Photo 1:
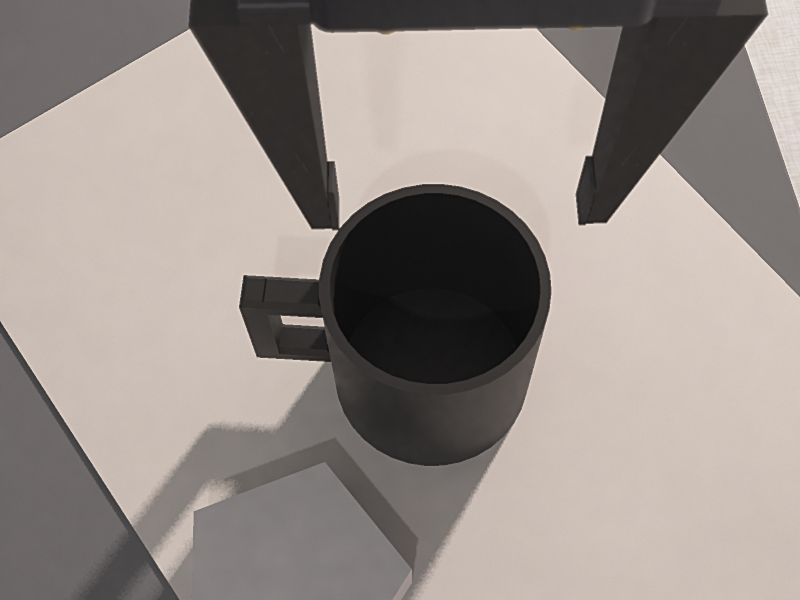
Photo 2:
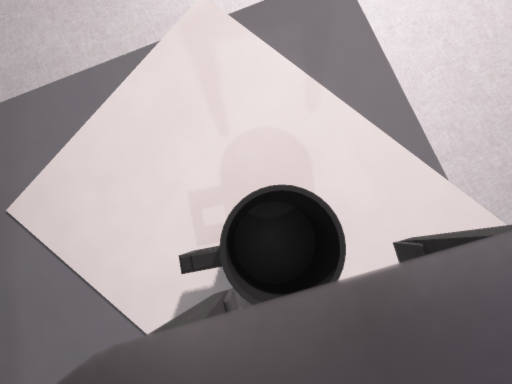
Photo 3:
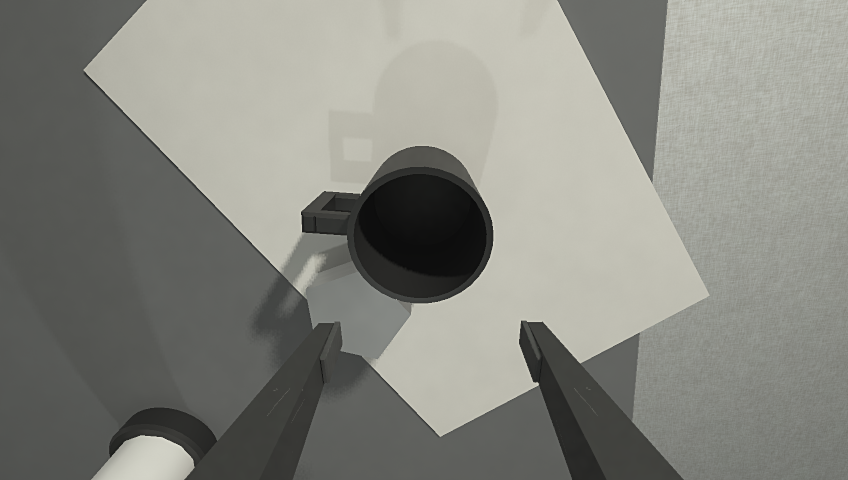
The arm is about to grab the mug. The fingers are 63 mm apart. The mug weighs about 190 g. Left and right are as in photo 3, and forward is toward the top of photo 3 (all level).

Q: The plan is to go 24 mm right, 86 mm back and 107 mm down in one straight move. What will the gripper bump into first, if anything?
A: Nothing
